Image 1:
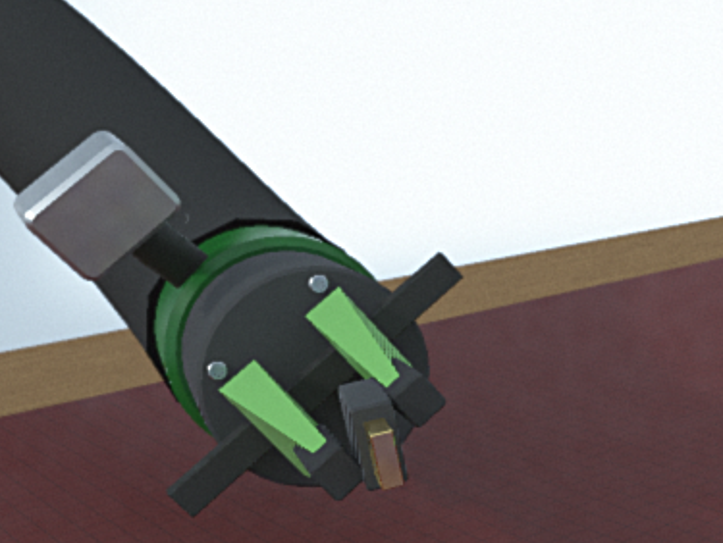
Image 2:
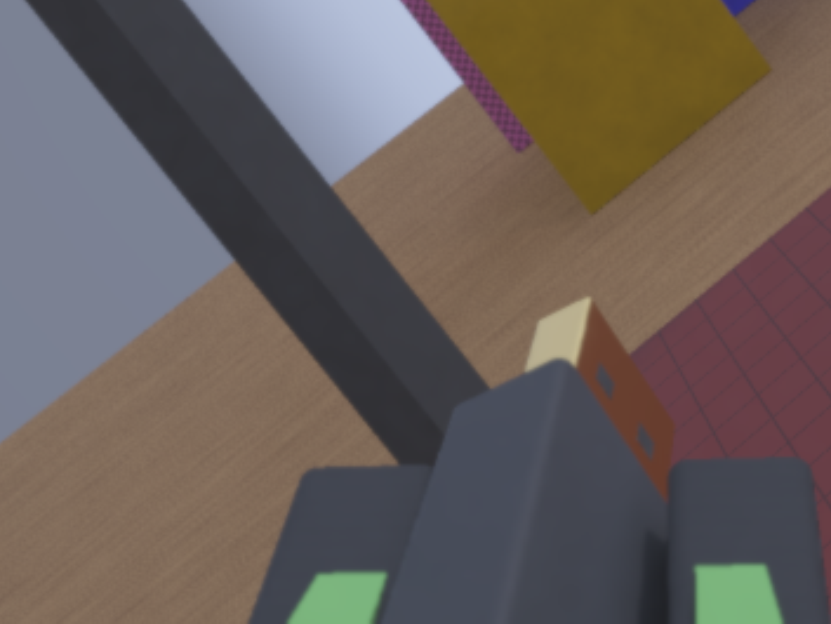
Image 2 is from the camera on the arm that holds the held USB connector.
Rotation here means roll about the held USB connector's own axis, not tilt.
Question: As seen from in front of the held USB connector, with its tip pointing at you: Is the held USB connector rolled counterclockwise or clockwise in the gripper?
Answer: clockwise
